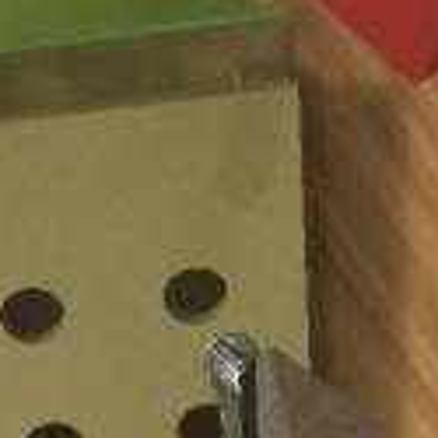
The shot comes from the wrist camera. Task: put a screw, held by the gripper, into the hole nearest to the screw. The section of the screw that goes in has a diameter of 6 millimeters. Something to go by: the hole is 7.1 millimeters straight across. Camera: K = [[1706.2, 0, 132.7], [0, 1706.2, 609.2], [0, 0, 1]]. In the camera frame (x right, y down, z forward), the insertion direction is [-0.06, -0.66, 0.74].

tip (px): x=230, y=356
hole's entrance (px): x=195, y=296
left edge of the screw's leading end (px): x=202, y=362
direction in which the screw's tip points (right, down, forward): [-0.13, -0.60, 0.79]
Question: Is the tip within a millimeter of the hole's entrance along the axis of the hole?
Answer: no
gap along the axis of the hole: 10.0 mm
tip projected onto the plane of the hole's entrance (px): x=220, y=305
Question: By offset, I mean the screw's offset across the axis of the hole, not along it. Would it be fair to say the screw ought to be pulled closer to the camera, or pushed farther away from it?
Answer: pulled
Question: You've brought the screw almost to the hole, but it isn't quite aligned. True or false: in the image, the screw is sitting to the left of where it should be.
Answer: False
